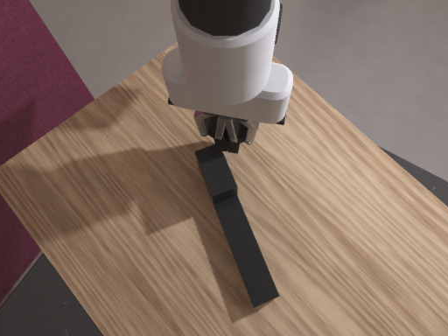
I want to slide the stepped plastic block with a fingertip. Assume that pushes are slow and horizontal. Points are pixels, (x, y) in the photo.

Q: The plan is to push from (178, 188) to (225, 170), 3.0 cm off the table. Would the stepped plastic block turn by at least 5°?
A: Yes.
